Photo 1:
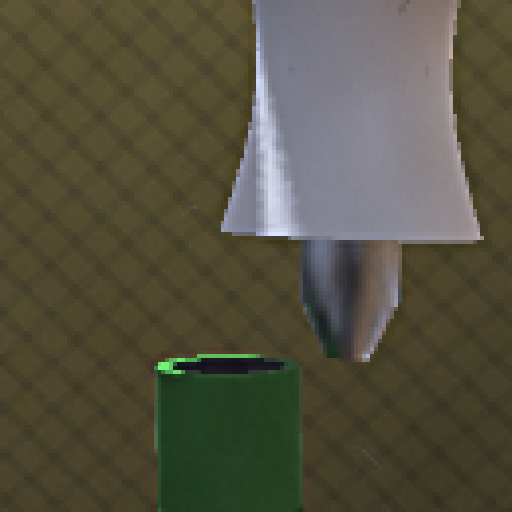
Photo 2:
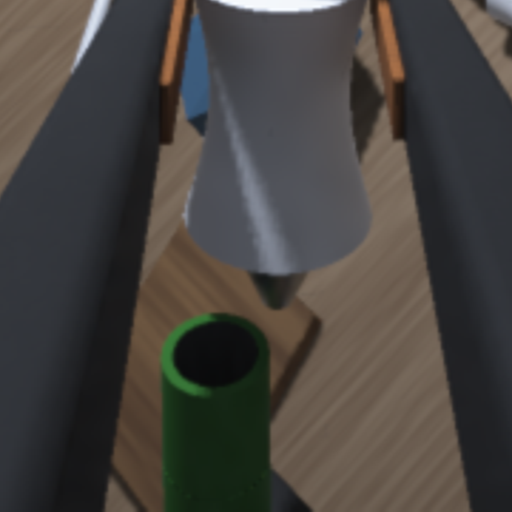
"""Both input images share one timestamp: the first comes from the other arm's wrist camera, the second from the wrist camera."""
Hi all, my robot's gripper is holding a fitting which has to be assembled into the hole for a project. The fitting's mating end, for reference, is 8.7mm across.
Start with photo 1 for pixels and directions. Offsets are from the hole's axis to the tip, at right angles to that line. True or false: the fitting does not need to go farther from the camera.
True

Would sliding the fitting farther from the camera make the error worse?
Yes

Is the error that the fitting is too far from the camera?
Yes

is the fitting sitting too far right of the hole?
yes

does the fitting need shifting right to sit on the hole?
no

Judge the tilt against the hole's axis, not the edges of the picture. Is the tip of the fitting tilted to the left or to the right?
The tip is tilted to the left.

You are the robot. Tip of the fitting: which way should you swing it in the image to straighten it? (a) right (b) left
a

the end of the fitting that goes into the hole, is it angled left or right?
left
